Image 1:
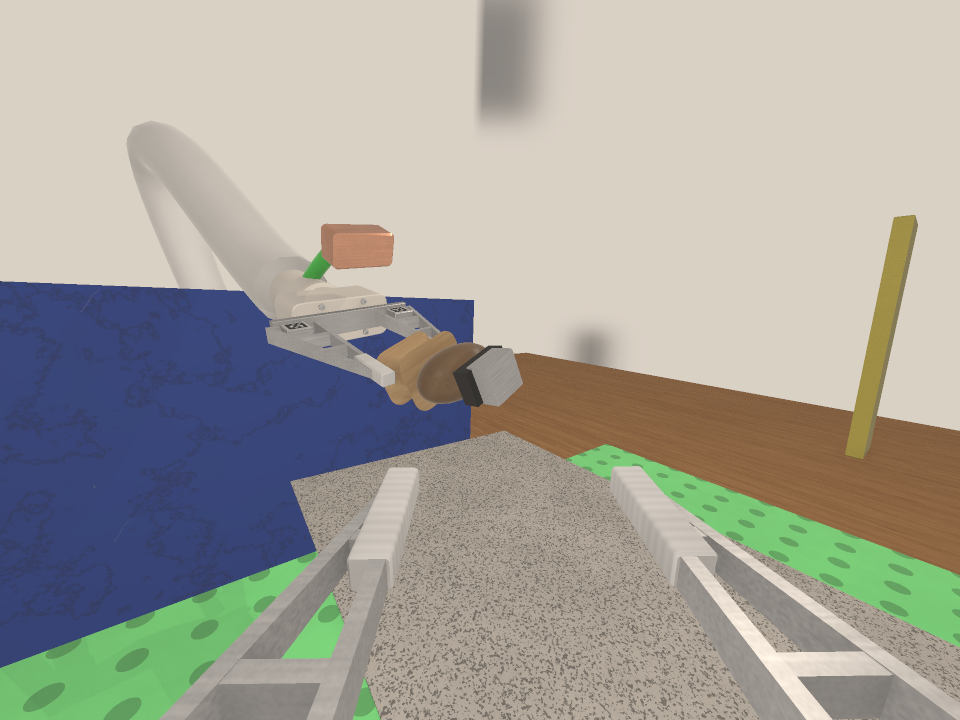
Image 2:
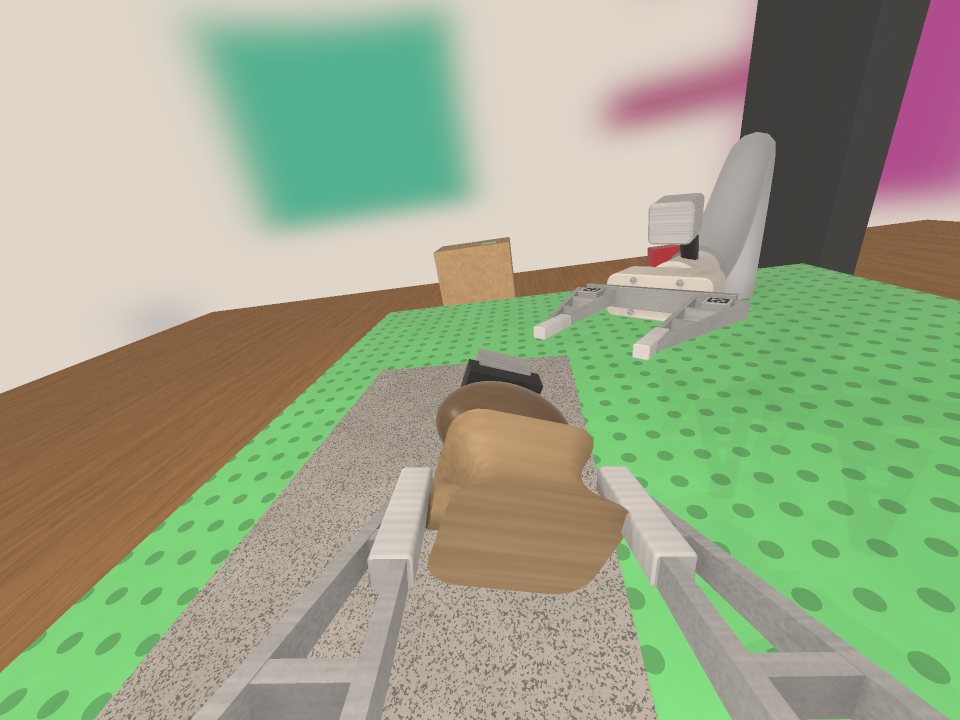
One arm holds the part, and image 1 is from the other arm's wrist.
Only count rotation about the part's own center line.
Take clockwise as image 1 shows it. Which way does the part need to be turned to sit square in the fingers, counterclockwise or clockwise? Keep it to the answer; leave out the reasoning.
clockwise
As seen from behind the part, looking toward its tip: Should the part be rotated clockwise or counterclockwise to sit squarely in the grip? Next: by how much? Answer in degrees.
16° counterclockwise
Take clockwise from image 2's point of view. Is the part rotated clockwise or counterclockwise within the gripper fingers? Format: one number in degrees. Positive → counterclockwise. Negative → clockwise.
-16
